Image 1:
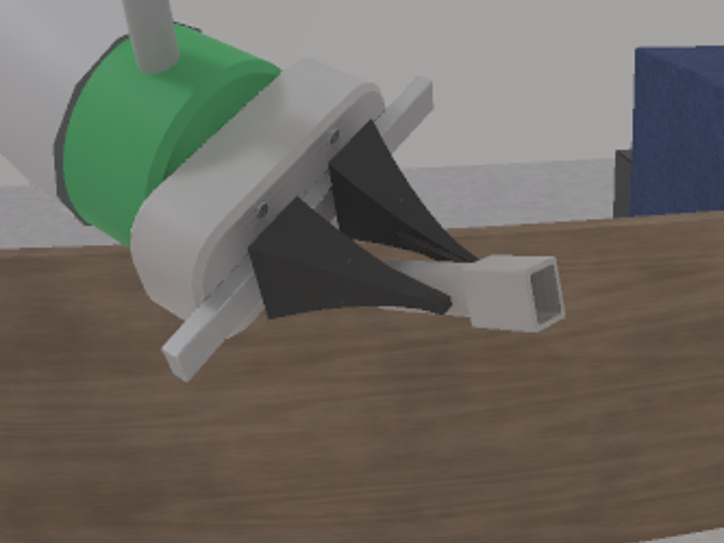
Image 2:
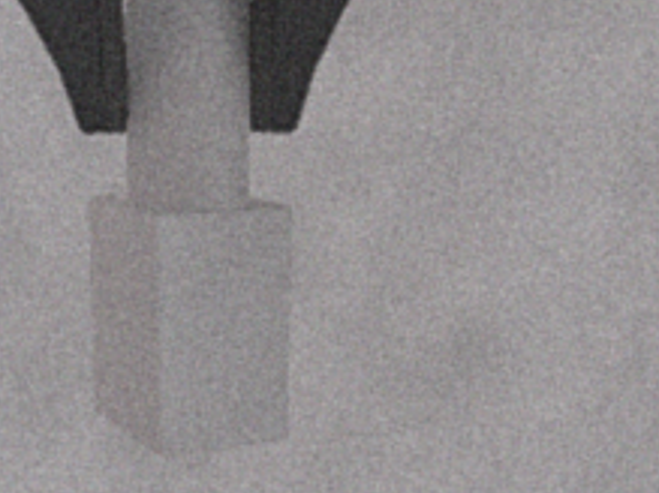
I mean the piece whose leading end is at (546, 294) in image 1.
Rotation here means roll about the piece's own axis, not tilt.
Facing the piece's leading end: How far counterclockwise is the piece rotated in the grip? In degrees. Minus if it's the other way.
-27

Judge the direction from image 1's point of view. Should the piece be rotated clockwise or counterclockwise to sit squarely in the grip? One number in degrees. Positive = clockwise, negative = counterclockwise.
-27

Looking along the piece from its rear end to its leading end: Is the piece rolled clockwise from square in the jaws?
No
